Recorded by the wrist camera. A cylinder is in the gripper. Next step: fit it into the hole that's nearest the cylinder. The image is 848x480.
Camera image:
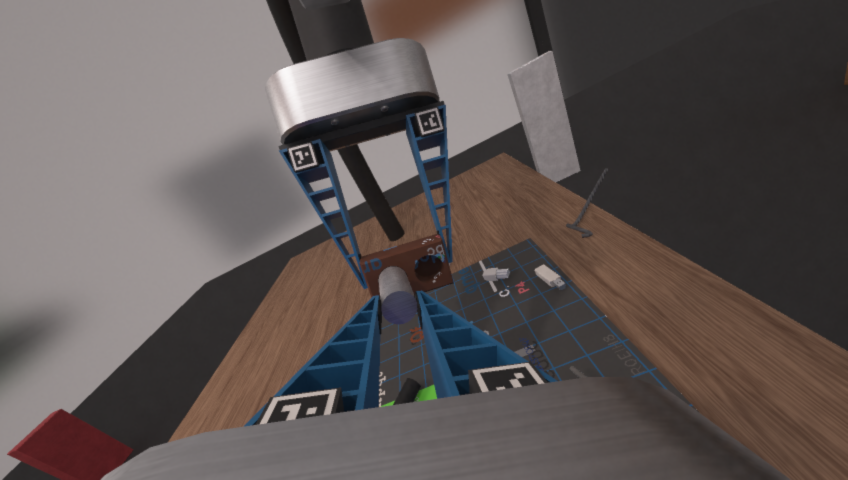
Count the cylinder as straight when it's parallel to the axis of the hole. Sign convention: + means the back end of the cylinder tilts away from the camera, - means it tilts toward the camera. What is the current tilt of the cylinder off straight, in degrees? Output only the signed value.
+2
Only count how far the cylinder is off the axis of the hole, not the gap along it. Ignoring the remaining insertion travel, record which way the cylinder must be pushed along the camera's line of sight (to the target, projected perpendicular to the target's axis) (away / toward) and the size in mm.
Away, 2.6 mm
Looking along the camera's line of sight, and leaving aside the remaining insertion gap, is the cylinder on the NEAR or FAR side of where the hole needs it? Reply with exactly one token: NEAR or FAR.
NEAR
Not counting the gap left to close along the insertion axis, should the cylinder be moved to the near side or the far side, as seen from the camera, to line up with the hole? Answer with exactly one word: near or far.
far
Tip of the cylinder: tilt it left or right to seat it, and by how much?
Right by 3°
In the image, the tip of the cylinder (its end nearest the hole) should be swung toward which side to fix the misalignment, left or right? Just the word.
right
